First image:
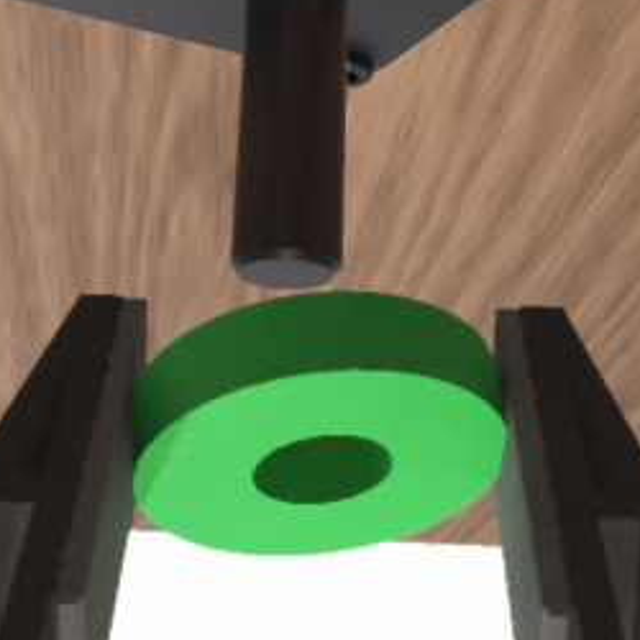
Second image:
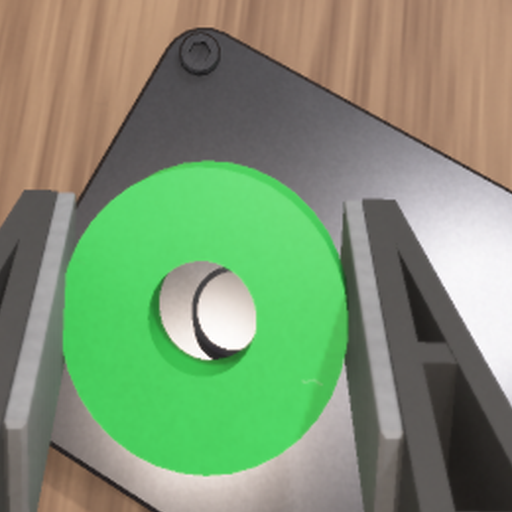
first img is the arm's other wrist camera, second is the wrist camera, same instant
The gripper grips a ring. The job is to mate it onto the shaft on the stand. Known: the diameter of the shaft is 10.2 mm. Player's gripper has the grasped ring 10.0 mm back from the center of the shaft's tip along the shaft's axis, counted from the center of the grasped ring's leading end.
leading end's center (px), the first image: [314, 391]
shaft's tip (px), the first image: [286, 274]
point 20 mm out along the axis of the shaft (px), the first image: [276, 514]
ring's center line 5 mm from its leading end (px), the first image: [320, 446]
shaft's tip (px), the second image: [233, 309]
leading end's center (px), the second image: [210, 304]
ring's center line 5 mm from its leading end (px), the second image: [204, 314]
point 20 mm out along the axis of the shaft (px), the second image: [237, 298]
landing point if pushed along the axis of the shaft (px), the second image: [210, 309]
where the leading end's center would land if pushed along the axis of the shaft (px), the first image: [317, 275]
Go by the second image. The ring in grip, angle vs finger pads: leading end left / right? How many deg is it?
right, 7.5 deg
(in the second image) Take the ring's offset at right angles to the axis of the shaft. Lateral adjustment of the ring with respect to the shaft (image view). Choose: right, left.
Right
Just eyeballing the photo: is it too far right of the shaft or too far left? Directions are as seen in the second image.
It's too far left.
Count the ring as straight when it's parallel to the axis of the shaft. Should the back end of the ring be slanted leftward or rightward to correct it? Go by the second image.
It should be slanted rightward.
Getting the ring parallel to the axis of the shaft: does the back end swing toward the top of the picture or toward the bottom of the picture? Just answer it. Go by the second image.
up
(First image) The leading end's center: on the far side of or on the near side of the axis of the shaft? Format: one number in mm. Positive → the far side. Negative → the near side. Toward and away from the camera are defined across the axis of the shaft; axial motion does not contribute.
-0.1
